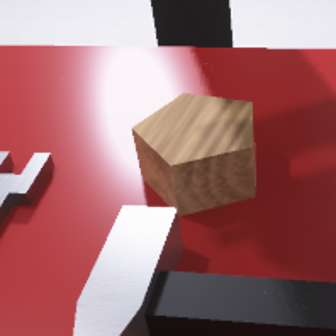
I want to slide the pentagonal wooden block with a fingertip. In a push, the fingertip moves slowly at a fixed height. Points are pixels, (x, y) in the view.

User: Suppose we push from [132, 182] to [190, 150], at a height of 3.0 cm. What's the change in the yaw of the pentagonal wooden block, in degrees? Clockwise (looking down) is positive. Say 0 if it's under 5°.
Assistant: -12
